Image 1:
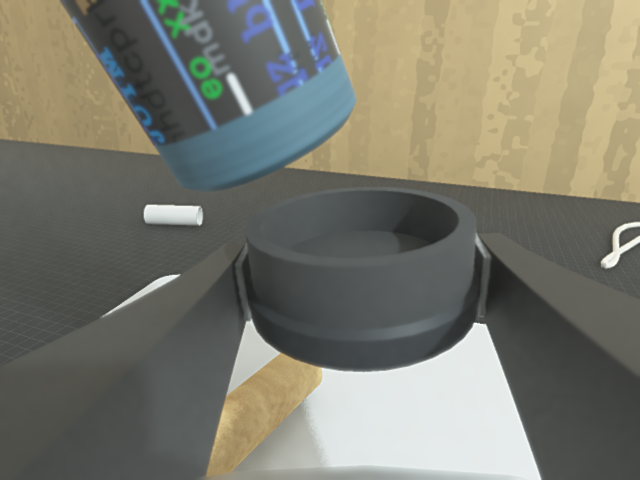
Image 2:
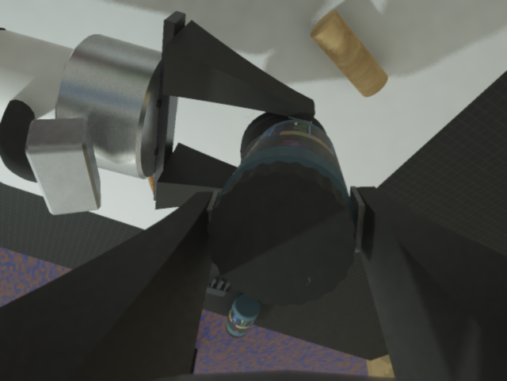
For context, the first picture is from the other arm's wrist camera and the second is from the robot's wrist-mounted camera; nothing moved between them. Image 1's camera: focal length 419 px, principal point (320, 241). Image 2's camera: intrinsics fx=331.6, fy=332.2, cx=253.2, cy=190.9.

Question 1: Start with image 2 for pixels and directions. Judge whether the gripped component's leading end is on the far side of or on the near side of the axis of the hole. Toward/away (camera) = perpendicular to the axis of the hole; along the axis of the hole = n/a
near side
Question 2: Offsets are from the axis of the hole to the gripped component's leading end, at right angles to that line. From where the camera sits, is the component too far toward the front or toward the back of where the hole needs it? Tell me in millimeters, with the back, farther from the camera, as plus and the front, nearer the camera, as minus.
-18.6 mm
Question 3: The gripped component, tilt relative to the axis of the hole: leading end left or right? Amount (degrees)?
4° right
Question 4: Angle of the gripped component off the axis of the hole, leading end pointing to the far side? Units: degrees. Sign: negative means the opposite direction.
21
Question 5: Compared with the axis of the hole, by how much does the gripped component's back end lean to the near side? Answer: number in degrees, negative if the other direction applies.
21
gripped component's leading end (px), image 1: (269, 143)
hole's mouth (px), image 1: (357, 217)
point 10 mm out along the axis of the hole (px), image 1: (356, 176)
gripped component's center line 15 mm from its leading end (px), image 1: (237, 79)
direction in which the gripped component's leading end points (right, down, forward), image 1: [0.39, 0.78, 0.49]
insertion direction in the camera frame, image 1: [0.07, 0.92, 0.38]
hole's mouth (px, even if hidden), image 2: (284, 168)
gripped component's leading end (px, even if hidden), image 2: (293, 161)
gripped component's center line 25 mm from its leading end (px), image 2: (291, 175)
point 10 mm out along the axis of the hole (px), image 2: (284, 178)
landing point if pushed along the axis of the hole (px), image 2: (292, 141)
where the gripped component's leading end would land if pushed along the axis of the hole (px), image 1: (278, 221)
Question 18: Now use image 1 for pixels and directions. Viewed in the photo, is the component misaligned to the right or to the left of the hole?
Left
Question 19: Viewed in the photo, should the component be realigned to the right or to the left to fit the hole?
Right
